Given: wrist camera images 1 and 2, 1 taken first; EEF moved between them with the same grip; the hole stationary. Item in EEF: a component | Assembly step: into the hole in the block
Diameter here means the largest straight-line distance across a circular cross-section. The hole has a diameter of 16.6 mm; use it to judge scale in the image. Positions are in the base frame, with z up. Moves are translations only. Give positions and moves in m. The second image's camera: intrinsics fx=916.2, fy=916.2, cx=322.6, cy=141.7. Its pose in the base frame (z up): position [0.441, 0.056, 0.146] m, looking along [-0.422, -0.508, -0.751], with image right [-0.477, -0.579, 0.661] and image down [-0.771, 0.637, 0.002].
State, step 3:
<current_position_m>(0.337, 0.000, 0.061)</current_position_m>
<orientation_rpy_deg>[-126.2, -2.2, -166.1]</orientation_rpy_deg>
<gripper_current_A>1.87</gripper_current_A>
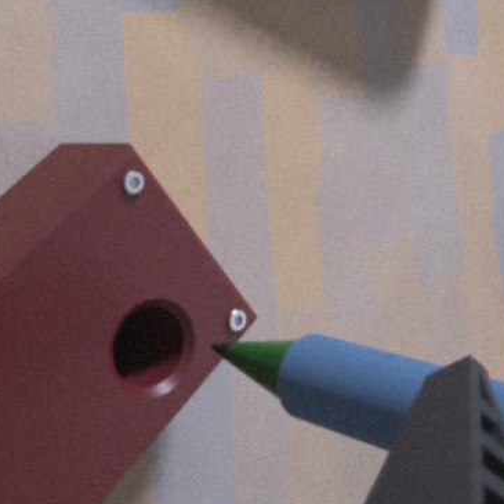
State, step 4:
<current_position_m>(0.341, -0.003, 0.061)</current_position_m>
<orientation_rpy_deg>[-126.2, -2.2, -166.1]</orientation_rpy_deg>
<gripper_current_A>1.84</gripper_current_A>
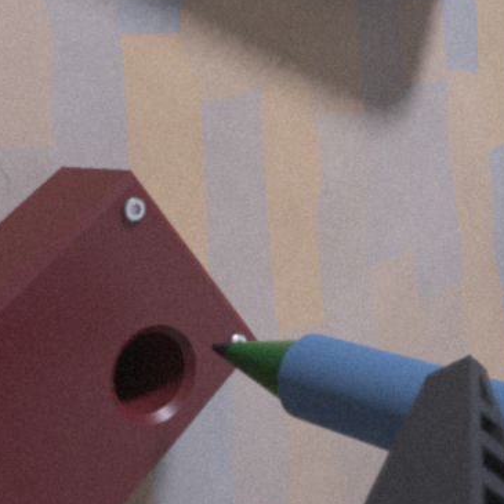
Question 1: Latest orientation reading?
[-126.2, -2.2, -166.1]
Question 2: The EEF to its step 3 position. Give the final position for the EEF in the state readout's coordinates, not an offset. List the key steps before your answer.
Now at (0.341, -0.003, 0.061)
Move by (-0.004, 0.003, 0.000)
x: 0.341 - 0.004 = 0.337
y: -0.003 + 0.003 = 0.000
z: 0.061 + 0.000 = 0.061
Answer: (0.337, 0.000, 0.061)
